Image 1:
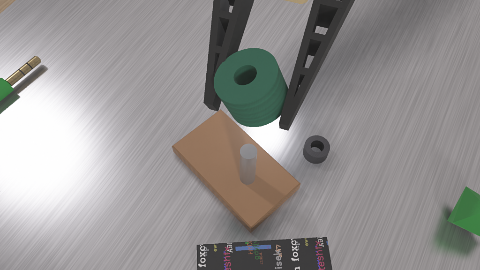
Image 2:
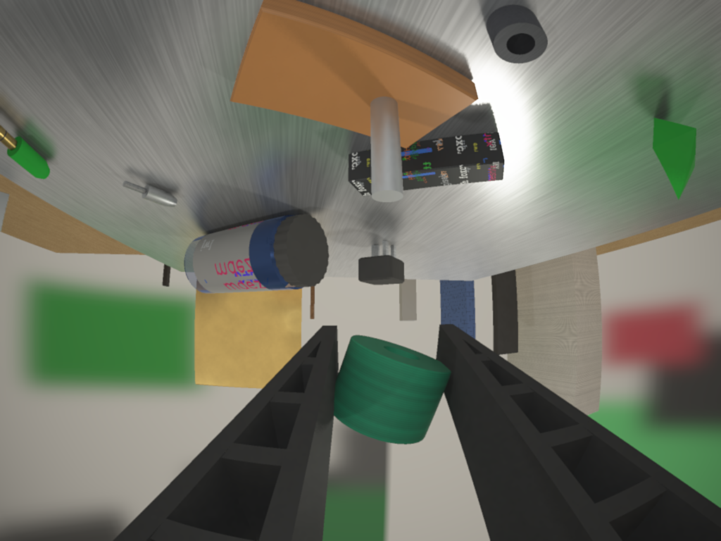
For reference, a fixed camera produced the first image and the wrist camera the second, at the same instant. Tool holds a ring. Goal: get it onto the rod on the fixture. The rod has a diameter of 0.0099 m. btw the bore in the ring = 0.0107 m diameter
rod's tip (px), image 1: (248, 151)
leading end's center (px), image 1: (259, 100)
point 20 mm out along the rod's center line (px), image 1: (249, 133)
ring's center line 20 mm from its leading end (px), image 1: (245, 75)
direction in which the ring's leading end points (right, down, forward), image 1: [0.34, 0.47, 0.82]
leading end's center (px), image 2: (401, 352)
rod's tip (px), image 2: (387, 196)
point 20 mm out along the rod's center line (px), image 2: (388, 259)
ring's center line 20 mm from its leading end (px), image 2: (377, 416)
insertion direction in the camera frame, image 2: [0.00, -0.99, 0.16]
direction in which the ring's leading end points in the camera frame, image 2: [0.32, -0.94, 0.05]
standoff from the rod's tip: 47.1 mm
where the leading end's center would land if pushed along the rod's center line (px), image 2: (398, 191)
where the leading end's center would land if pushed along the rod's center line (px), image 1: (255, 147)
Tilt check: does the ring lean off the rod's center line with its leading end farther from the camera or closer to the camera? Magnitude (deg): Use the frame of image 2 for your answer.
closer, 4°
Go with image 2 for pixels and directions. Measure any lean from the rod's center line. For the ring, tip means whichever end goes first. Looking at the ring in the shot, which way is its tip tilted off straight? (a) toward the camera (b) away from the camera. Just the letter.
a
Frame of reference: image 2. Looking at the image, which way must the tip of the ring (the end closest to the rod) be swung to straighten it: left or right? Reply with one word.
left
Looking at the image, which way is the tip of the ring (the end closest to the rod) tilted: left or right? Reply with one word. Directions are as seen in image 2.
right
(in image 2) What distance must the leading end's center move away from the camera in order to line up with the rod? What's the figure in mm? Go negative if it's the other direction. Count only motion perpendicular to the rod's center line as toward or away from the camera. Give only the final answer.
3.4
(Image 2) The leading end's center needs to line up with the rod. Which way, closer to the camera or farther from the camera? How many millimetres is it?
farther, 3.4 mm
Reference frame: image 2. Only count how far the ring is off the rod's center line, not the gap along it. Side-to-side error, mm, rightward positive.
3.5 mm
